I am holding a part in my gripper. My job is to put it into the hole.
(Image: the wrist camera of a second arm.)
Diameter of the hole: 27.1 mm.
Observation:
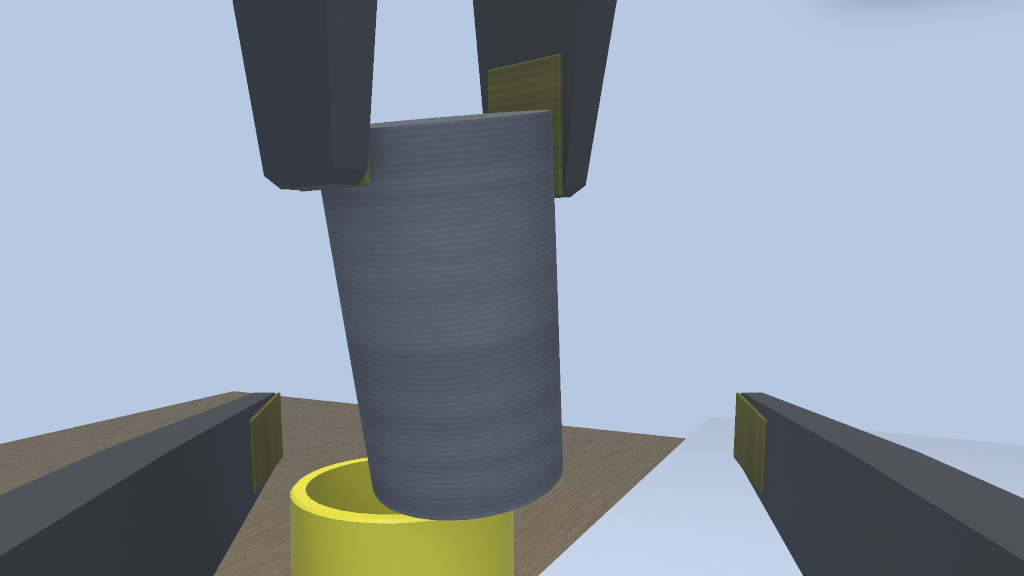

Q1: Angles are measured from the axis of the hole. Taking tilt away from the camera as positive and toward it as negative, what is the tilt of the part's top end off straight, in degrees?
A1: -10°

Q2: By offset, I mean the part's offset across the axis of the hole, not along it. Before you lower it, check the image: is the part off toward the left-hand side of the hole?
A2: No

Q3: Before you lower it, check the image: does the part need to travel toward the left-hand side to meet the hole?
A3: Yes

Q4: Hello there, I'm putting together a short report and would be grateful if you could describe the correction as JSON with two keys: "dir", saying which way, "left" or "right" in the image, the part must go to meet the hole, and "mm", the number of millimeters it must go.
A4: {"dir": "left", "mm": 9}

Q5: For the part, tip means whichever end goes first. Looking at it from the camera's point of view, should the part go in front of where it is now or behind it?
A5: behind

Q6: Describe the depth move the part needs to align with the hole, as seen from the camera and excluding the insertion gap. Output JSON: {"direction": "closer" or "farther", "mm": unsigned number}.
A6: {"direction": "farther", "mm": 9}

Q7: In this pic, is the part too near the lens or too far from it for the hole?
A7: Too near

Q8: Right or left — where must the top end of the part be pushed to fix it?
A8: It must be pushed to the right.
